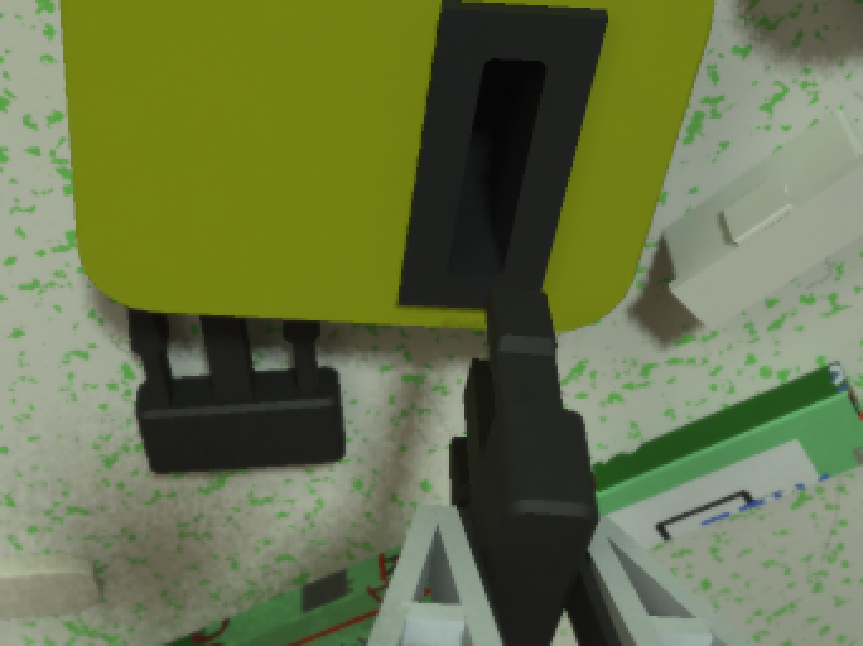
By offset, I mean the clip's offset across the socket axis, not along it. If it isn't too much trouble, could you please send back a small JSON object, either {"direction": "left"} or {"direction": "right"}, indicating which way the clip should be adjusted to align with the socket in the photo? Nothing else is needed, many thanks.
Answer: {"direction": "right"}
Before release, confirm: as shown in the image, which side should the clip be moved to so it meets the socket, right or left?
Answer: Right
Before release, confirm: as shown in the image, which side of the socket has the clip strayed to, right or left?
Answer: Left
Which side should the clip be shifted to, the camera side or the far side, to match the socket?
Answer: The camera side, 18.0 mm.
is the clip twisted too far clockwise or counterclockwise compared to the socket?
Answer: clockwise
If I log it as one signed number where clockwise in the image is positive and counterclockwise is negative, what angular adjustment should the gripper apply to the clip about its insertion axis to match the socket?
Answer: -2°
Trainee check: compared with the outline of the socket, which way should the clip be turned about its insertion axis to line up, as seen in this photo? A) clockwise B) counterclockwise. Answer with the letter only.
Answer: B
